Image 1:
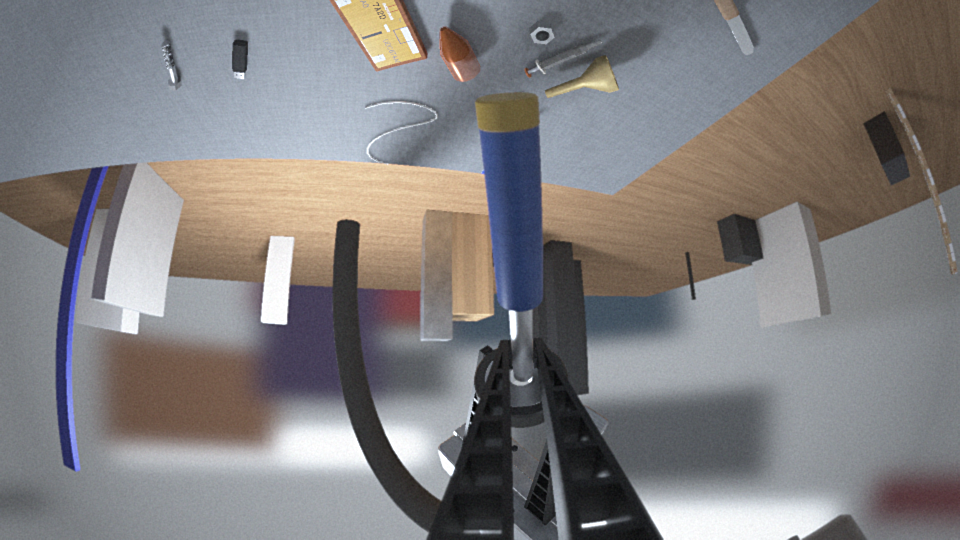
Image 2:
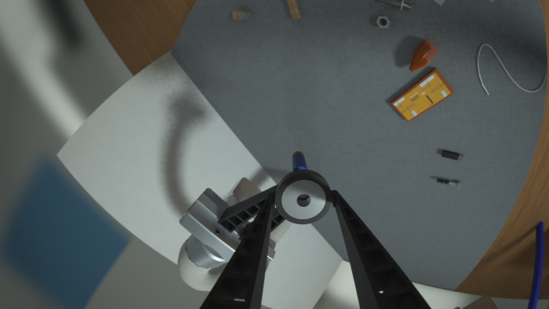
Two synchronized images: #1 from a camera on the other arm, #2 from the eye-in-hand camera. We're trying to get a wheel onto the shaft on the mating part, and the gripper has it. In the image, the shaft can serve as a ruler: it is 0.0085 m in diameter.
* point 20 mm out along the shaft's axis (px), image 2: (304, 205)
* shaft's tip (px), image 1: (523, 374)
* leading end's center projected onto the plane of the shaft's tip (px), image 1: (520, 375)
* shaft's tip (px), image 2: (302, 193)
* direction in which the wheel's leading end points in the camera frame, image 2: [0.08, -0.23, 0.97]
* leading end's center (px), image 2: (303, 194)
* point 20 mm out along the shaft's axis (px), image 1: (523, 398)

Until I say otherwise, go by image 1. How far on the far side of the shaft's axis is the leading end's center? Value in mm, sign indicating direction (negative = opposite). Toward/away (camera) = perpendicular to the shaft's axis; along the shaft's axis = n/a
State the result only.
-1
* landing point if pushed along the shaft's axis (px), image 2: (303, 194)
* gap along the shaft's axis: 0 mm
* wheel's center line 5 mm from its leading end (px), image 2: (303, 197)

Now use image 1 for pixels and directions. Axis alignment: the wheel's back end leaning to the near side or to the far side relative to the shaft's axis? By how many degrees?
0 deg
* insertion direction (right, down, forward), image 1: [-0.11, -0.80, -0.59]
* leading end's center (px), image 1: (520, 376)

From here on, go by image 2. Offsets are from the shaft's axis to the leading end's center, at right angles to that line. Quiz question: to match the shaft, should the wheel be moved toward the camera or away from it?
Toward it

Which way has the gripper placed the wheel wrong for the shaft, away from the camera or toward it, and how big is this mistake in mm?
Away from the camera, 1 mm.
